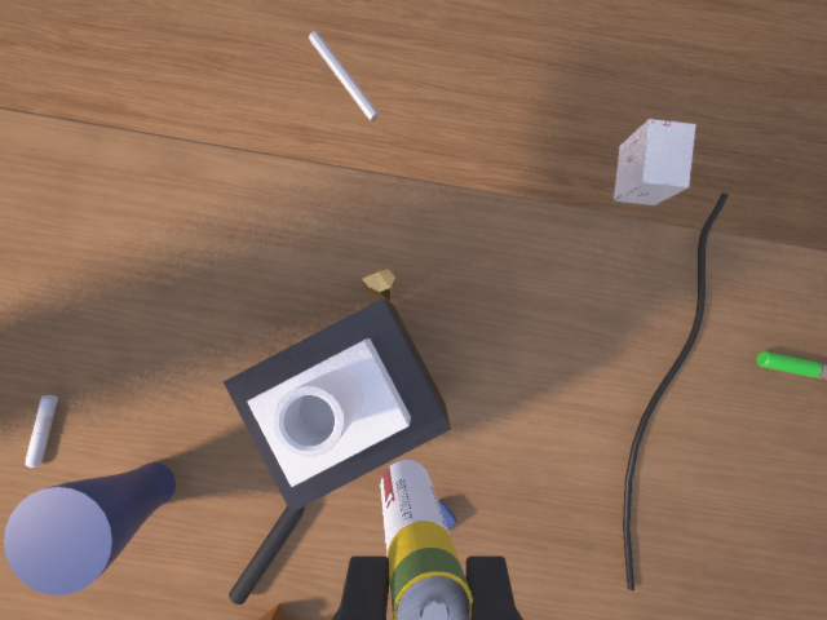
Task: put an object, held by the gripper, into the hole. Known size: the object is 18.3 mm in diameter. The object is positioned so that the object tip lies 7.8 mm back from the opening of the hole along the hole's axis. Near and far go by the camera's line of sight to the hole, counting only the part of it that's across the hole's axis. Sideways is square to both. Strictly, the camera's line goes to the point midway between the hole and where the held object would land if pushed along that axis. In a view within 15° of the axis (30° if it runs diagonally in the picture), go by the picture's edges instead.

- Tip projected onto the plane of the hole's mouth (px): (406, 476)
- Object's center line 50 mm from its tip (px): (424, 569)
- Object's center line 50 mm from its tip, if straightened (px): (395, 556)
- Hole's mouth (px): (308, 421)
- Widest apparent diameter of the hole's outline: 52 px
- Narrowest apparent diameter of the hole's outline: 51 px
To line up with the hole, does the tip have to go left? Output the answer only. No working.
Yes
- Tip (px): (405, 483)
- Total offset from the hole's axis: 0.0438 m
